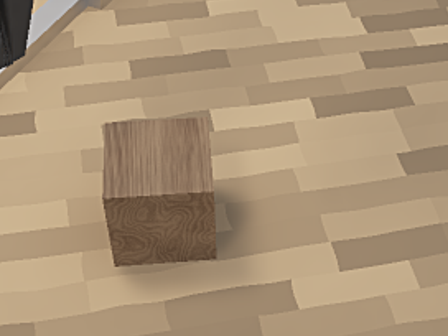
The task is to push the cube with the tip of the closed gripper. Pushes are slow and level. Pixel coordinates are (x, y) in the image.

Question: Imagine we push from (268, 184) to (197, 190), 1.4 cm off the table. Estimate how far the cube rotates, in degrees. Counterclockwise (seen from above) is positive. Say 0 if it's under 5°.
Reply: 22

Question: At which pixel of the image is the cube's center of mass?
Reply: (161, 191)
